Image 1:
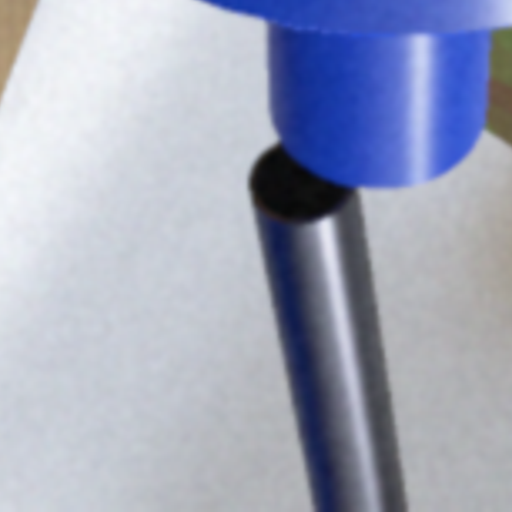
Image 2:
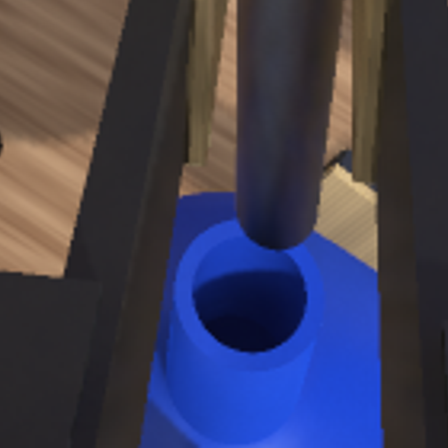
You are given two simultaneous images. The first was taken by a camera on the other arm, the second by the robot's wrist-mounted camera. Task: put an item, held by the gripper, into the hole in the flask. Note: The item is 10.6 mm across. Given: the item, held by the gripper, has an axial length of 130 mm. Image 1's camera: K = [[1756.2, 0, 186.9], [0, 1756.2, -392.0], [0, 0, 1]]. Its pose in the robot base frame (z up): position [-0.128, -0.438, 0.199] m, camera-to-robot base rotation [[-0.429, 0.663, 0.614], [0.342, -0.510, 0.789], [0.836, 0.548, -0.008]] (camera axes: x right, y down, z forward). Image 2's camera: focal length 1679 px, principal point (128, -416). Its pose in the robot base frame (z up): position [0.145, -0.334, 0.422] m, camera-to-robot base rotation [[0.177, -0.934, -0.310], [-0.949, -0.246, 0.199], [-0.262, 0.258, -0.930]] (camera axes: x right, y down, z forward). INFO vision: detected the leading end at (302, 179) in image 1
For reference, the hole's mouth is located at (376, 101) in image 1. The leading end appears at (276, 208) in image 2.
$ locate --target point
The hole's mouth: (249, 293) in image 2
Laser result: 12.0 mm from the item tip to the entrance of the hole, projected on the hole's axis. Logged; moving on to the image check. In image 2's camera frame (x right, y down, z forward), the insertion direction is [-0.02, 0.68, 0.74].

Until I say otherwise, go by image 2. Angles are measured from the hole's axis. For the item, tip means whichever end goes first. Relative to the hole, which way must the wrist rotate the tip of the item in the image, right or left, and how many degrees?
Left, 2.7 degrees

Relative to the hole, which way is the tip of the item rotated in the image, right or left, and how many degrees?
Right, 2.7 degrees

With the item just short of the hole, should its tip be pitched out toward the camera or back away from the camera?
Out toward the camera

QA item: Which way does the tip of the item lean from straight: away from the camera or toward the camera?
The tip leans 5.2° away from the camera.

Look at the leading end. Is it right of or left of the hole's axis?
Right

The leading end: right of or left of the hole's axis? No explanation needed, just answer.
Right

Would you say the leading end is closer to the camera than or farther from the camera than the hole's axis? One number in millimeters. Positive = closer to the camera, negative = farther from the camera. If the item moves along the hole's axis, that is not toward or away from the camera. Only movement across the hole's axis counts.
-6.9

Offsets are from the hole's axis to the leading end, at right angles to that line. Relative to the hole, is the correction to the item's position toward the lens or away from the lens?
Toward the lens
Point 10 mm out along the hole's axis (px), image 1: (375, 176)
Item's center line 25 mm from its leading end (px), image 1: (330, 340)
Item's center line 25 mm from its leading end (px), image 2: (281, 138)
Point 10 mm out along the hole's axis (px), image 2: (255, 264)
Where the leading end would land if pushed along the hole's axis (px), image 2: (269, 244)
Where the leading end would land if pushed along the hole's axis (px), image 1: (300, 90)

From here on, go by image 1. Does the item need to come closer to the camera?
Yes.

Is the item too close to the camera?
No.
